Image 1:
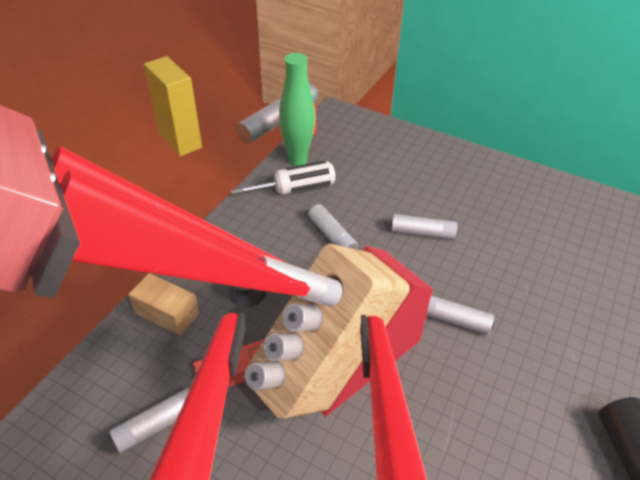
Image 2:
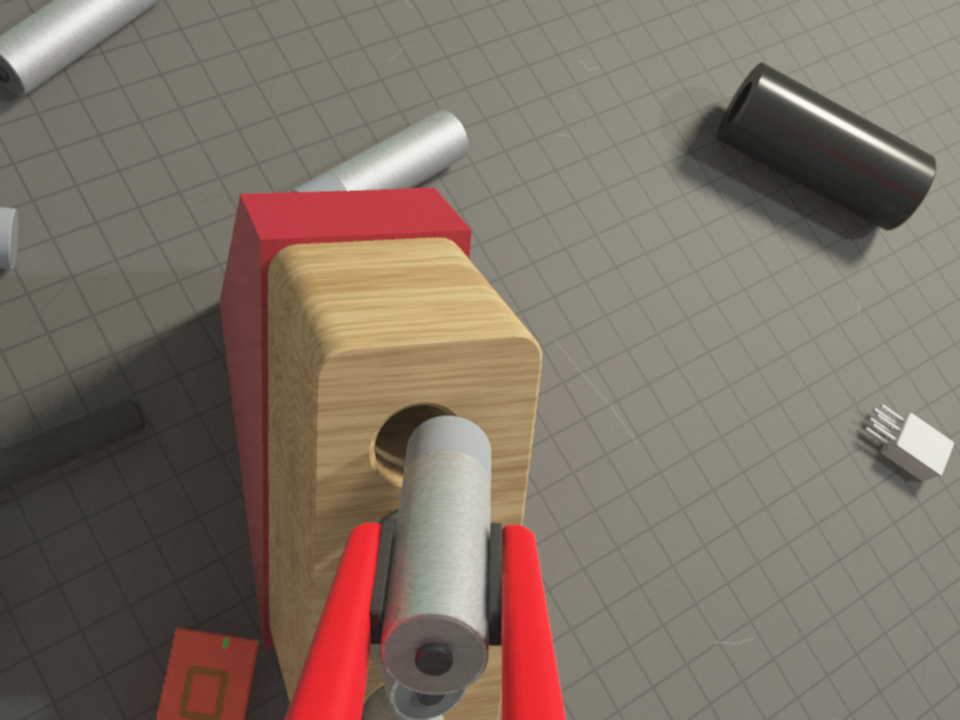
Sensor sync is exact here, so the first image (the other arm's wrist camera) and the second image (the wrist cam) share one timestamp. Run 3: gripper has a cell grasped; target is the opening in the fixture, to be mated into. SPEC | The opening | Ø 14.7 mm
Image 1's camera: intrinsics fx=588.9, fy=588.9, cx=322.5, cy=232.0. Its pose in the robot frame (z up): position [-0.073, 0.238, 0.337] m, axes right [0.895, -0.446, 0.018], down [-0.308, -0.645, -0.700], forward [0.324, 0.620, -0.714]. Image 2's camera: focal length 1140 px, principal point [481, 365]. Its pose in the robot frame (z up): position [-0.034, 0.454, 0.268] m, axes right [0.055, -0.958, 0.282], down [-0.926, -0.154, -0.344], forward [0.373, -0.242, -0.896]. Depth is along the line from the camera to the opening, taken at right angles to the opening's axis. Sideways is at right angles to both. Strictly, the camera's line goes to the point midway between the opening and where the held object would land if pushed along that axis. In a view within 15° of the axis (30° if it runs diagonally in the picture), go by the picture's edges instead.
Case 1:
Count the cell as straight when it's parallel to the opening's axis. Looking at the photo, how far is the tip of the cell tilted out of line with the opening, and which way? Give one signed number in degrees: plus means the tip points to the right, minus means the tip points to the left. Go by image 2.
18°

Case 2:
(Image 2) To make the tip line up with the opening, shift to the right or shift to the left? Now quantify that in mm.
Left, 4.2 mm

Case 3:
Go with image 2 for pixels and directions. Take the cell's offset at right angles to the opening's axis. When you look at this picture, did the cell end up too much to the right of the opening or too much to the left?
right

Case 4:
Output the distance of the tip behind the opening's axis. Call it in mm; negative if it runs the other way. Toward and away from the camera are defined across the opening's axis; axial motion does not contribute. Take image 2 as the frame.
+2.5

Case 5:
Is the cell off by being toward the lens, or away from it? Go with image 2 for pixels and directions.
Away from the lens, 2.5 mm.

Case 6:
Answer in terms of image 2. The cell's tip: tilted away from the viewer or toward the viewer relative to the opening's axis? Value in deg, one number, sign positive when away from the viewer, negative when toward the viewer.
+9
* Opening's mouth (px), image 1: [329, 288]
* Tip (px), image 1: [333, 293]
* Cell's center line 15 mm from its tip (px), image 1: [312, 286]
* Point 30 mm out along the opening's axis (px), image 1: [297, 284]
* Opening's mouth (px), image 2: [417, 445]
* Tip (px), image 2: [449, 450]
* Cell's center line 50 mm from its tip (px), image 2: [434, 656]
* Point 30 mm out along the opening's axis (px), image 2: [474, 550]
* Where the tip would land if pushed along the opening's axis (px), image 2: [444, 443]
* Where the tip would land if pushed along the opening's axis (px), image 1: [335, 293]

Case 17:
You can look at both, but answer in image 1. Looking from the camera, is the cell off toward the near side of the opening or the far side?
Near side

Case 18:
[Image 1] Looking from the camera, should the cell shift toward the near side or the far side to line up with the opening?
Far side

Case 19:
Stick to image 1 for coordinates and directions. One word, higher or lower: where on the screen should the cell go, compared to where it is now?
higher

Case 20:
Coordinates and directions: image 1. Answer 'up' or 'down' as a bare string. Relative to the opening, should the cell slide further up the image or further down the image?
up
